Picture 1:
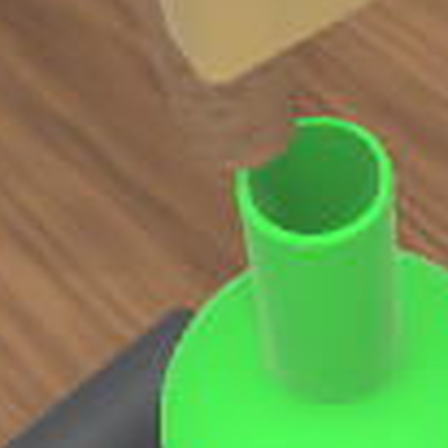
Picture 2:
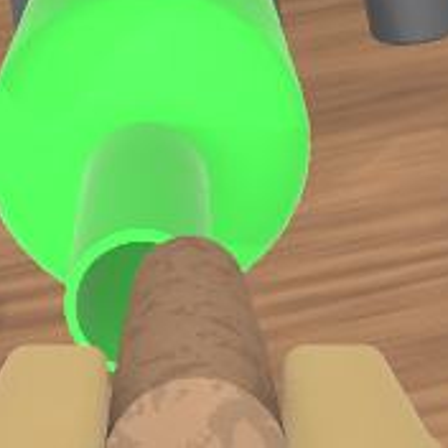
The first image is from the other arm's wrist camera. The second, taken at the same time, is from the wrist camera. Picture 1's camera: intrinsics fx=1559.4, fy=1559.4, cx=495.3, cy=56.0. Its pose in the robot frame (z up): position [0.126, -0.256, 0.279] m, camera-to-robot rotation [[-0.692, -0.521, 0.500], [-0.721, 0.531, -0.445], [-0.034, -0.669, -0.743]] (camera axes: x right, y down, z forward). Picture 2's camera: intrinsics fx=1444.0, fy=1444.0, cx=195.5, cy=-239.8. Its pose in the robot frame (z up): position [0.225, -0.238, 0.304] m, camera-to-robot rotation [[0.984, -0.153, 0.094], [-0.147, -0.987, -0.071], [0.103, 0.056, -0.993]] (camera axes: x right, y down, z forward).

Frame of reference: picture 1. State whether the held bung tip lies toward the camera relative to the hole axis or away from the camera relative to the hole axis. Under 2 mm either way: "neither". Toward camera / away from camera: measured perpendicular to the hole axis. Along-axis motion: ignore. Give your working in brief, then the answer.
Picture 1: tip at (241, 122), hole at (314, 177)
Picture 2: tip at (189, 291), hole at (140, 304)
Let g be the gap along the axis, d the offset away from picture 1's camera, and s the offset to the right in picture 1
s ≈ -7.4 mm
In picture 1 it looks 7.3 mm out along the axis: 0.56 g + 0.82 d + 0.03 s = 7.3
In picture 2 it looks 5.5 mm across the axis (right is positive): 0.93 d - 0.36 s = 5.5
Solving: g = 9.0 mm, d = 3.0 mm
Final answer: away

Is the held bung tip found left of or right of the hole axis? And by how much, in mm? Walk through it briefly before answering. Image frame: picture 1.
Tip at (241, 122), hole at (314, 177)
Gap along the axis ≈ 8.8 mm
Pushed straight in, it lands at (249, 166)
Its miss has a component of 63.1 px left
Scale that way ≈ 8.54 px/mm
Offset = 63.1 / 8.54 = 7.4 mm
Final answer: 7.4 mm left
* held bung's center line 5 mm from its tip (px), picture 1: (235, 97)
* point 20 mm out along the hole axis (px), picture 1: (302, 73)
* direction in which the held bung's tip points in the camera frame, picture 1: [0.01, 0.60, 0.80]
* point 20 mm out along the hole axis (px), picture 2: (137, 387)
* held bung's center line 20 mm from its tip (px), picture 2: (192, 369)
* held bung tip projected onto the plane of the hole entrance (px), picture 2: (188, 260)
